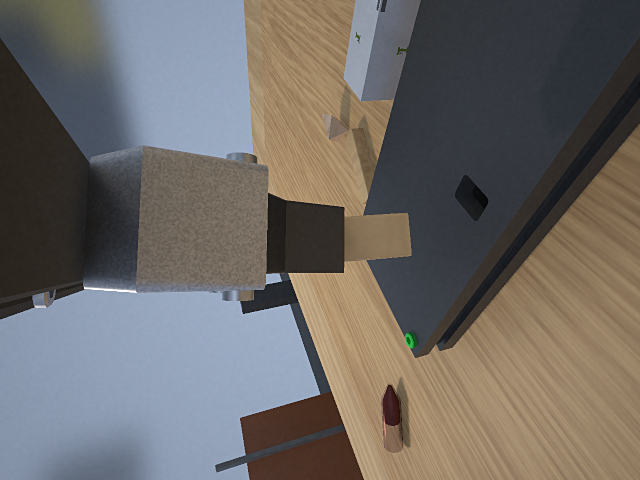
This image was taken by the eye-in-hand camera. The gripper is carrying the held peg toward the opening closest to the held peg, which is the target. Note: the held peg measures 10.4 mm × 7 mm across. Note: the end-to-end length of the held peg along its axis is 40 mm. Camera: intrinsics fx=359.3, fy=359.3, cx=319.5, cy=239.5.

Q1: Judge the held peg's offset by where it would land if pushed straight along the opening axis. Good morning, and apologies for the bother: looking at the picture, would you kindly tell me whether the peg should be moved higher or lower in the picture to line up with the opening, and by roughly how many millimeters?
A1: Higher, by 6.8 mm

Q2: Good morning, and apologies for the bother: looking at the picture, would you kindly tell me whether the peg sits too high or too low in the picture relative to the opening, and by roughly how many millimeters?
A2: Too low, by 6.8 mm

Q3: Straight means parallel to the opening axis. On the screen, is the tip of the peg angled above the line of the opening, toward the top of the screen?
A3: No

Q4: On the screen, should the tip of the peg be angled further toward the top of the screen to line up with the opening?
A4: Yes

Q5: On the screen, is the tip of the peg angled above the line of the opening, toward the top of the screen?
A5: No

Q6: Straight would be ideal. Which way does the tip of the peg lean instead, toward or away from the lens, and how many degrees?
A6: Toward the lens, 4°

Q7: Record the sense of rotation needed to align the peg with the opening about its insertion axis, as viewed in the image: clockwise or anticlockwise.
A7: anticlockwise

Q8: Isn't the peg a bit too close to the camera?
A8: Yes

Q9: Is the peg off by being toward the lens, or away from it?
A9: Toward the lens, 5.4 mm.

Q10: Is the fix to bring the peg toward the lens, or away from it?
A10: Away from the lens, 5.4 mm.
